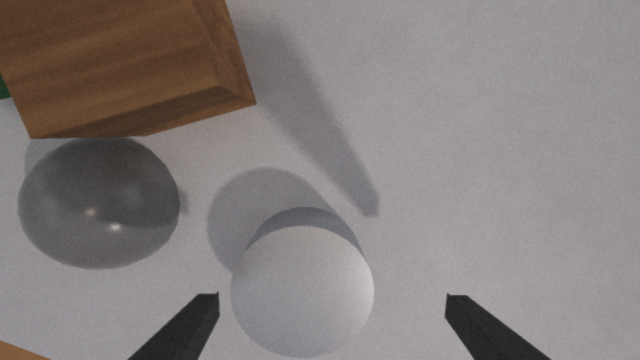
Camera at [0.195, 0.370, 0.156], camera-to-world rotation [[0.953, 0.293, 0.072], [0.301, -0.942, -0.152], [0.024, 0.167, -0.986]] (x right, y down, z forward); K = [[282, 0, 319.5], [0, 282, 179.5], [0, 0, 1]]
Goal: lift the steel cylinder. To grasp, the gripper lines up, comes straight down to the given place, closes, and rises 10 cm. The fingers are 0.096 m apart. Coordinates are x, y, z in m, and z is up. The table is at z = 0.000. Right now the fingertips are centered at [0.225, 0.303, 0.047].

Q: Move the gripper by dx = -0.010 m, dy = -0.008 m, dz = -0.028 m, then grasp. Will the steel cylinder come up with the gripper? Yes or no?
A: Yes

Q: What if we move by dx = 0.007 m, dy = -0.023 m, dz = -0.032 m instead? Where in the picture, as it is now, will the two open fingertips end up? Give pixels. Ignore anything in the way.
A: [241, 310] and [415, 311]

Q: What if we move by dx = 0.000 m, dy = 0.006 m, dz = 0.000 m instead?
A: [222, 291] and [450, 293]

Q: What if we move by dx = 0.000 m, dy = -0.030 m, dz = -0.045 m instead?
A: [231, 302] and [392, 303]

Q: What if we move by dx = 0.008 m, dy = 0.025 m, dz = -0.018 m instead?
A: [261, 239] and [463, 241]

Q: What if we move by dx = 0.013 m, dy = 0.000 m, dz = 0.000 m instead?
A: [250, 312] and [474, 313]

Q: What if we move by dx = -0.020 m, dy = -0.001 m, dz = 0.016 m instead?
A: [149, 317] and [415, 319]
